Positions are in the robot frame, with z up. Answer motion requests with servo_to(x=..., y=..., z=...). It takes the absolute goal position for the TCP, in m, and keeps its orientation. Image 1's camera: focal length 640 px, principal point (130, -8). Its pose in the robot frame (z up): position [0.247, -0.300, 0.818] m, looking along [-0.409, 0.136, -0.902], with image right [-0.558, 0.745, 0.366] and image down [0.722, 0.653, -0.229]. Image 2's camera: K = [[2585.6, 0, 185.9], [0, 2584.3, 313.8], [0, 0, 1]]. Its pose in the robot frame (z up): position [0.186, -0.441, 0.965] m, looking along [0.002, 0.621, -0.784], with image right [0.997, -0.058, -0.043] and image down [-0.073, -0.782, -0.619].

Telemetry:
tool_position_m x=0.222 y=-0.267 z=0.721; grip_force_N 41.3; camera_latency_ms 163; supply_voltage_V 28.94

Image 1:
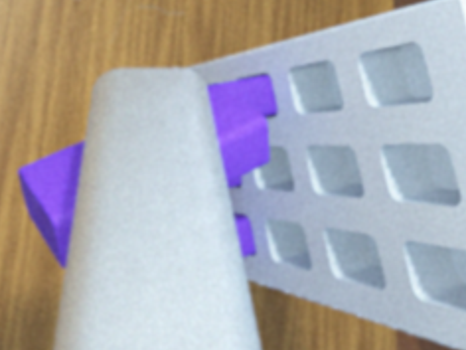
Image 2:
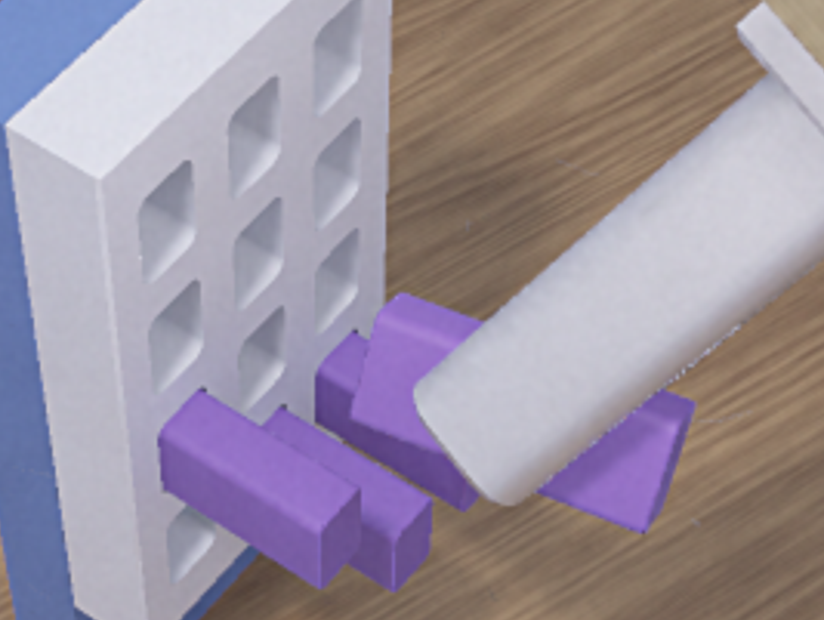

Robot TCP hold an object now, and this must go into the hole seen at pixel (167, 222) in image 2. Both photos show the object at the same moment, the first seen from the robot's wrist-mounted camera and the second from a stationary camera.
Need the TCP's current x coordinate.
0.222 m
